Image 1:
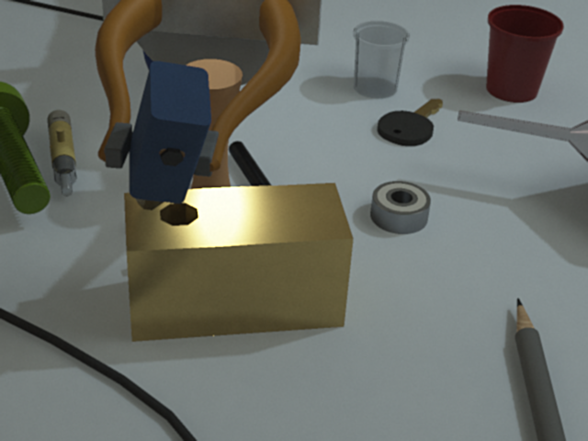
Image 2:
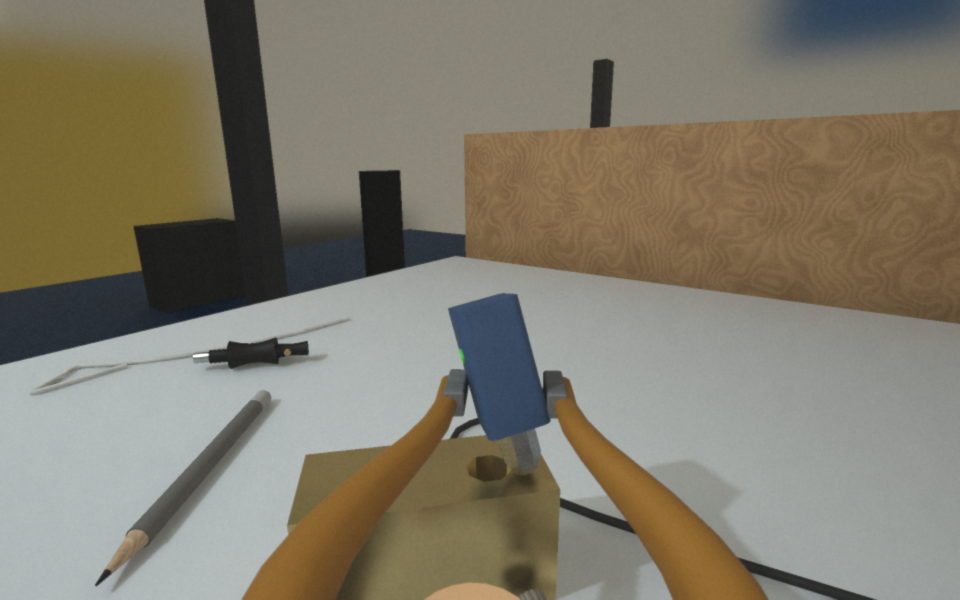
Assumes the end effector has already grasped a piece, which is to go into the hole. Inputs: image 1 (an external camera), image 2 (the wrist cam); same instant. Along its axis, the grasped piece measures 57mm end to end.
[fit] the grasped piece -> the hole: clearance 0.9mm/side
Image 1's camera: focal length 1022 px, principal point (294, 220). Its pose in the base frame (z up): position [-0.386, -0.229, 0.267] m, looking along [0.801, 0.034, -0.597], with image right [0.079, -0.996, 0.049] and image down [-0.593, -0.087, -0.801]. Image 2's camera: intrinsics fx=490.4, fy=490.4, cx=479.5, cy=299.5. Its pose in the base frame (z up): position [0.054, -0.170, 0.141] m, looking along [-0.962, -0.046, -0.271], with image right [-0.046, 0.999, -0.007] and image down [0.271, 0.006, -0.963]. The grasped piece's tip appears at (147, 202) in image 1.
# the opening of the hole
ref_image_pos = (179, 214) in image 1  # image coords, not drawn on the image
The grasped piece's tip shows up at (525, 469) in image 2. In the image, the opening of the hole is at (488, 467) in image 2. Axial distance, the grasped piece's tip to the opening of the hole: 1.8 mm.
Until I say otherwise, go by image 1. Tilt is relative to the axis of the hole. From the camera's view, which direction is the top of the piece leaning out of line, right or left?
Right
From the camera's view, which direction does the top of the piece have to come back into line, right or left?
Left
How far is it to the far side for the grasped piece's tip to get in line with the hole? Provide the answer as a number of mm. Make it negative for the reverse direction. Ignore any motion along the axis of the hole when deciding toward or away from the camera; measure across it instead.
-6
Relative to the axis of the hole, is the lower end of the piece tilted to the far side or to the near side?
Far side
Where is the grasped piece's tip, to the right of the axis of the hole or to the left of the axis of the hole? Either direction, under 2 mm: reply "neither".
Left
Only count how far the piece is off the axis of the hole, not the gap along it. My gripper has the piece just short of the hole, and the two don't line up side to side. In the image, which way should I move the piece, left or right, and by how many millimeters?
Right, 11 mm
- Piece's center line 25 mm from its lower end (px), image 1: (161, 157)
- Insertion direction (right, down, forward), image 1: [-0.05, 0.80, 0.60]
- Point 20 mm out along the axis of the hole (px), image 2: (488, 413)
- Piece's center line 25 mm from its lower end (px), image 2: (505, 396)
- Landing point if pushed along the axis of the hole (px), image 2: (525, 474)
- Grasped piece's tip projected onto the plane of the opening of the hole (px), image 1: (148, 206)
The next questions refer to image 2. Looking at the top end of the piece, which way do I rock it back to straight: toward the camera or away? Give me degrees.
Toward the camera, 11°
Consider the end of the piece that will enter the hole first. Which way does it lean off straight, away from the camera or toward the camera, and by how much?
Toward the camera, 11°
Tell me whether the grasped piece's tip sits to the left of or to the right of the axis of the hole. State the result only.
Right
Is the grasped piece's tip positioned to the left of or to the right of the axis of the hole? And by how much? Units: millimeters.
Right, 12 mm
